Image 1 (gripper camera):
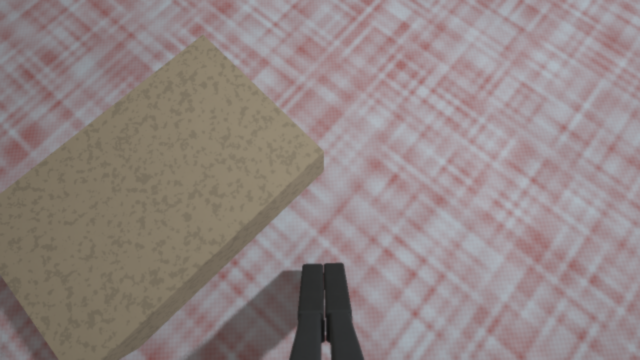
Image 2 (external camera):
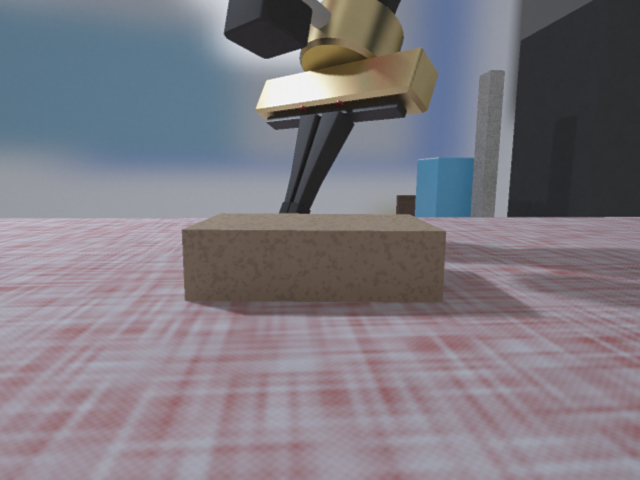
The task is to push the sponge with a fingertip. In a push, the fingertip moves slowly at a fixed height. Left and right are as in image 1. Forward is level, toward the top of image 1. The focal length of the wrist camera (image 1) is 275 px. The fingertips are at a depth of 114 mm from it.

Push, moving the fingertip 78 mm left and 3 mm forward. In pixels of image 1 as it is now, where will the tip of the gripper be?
[137, 267]

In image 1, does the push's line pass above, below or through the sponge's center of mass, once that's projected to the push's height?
Below it

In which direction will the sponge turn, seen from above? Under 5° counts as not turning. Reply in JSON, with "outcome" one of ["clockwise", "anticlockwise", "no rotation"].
{"outcome": "clockwise"}
